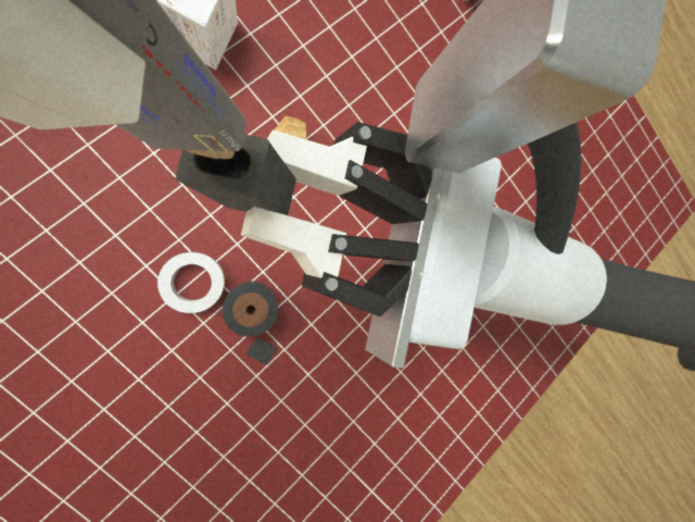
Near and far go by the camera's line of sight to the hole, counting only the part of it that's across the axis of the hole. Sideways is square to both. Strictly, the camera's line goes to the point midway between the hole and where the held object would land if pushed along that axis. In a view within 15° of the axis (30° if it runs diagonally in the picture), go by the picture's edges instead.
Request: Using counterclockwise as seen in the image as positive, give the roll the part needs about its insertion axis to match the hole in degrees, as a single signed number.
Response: -8
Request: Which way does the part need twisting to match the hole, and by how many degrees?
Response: Clockwise, 8°
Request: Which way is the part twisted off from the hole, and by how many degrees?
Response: Counterclockwise, 8°
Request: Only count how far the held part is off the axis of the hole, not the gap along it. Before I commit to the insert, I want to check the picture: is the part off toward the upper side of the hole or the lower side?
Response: It's off toward the upper side in the picture.
